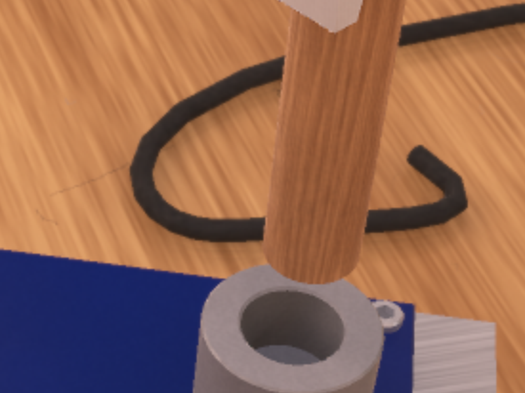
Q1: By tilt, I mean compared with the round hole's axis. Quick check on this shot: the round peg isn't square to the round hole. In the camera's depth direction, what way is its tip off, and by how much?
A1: Away from the camera, 2.0°
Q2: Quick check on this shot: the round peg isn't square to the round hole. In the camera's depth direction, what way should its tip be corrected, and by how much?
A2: Toward the camera, 2.0°
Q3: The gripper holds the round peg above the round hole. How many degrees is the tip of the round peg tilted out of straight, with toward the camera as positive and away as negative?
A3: -2.0°
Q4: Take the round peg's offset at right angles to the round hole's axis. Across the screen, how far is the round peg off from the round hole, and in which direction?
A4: 0.9 mm to the right
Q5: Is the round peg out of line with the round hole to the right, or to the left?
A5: right
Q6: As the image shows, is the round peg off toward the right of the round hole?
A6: Yes
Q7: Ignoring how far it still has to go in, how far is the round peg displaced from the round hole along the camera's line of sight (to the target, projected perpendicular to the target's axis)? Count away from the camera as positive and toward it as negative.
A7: +2.9 mm
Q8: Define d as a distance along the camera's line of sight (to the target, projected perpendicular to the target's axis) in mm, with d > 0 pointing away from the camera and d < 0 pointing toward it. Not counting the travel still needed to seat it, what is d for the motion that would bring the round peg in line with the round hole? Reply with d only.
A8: -2.9
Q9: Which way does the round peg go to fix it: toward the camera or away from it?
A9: Toward the camera, 2.9 mm.
